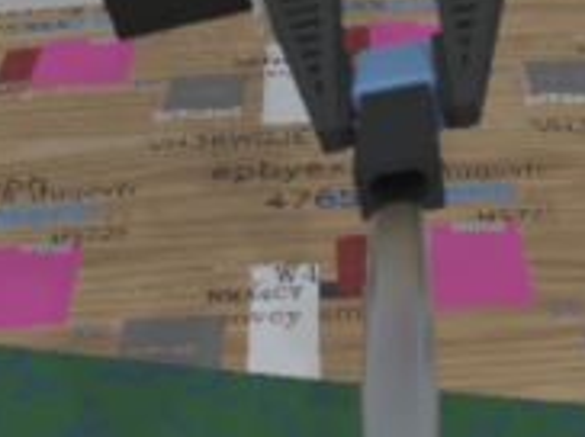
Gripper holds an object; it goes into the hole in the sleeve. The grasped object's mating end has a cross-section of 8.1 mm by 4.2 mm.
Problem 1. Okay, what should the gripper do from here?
Shift the object 1 mm to the far side. Then push it straight in.
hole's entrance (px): (399, 188)
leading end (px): (398, 210)
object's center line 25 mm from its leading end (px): (398, 294)
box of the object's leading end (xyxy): [380, 200, 415, 219]
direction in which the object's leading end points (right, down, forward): [0.00, -0.46, 0.89]
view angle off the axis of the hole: 23°
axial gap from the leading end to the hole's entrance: 9 mm
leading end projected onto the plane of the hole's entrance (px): (398, 185)
